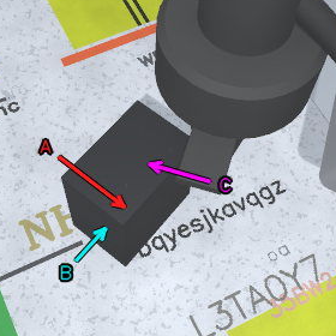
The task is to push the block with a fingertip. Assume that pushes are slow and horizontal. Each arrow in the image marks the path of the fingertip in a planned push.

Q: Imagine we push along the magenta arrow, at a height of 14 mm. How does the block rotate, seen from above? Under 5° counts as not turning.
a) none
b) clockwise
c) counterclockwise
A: c
